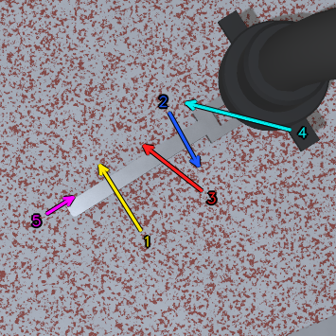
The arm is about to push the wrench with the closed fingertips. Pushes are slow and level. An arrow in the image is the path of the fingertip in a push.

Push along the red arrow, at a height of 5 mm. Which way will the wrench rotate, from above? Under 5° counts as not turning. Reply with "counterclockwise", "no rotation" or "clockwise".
no rotation
